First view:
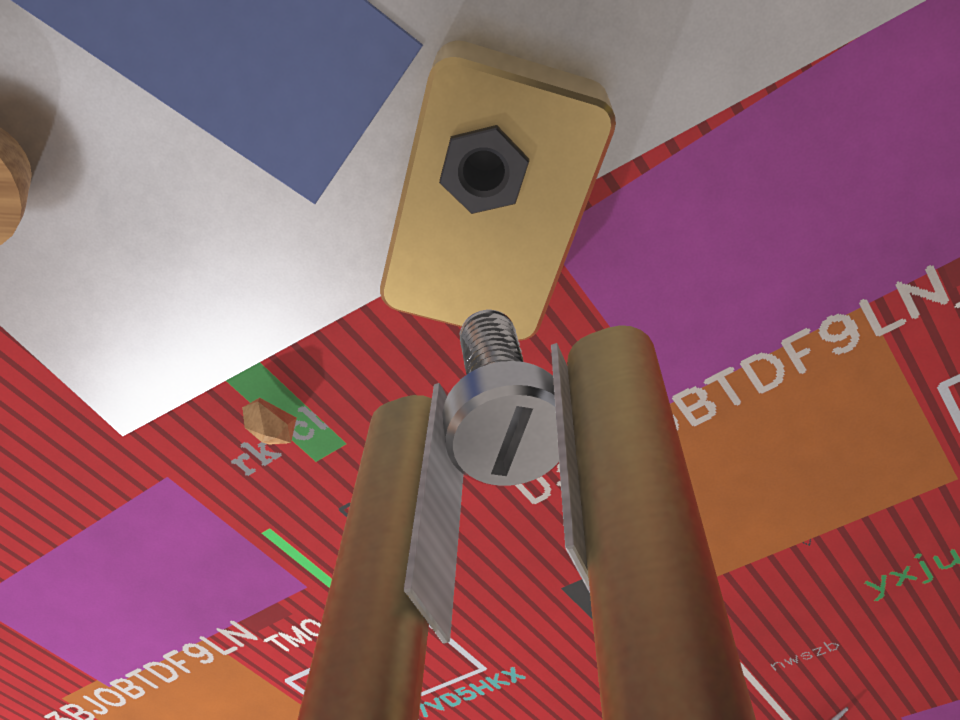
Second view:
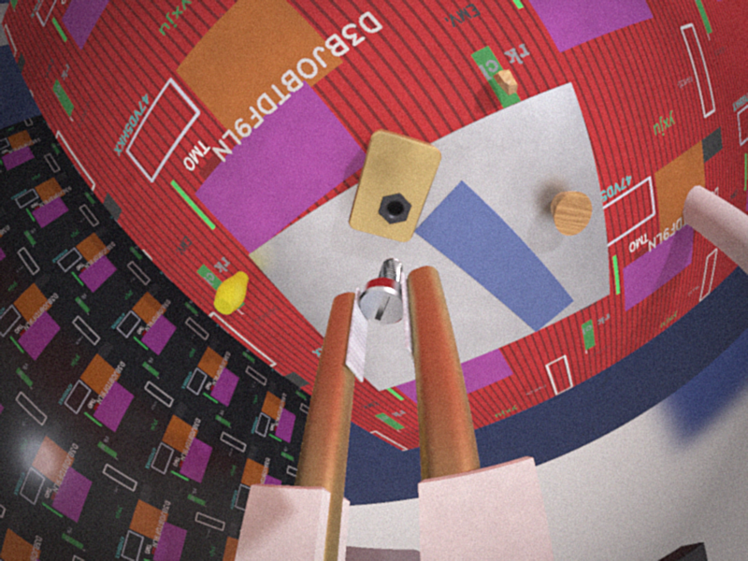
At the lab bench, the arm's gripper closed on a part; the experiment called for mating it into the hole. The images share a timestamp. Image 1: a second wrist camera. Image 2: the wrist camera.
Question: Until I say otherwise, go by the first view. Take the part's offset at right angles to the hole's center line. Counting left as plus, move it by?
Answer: 3.2 mm
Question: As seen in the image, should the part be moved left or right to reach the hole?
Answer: Left
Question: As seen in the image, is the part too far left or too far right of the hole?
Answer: Too far right
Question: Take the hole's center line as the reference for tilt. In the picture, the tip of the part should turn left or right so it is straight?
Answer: right
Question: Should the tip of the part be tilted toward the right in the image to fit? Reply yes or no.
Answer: yes
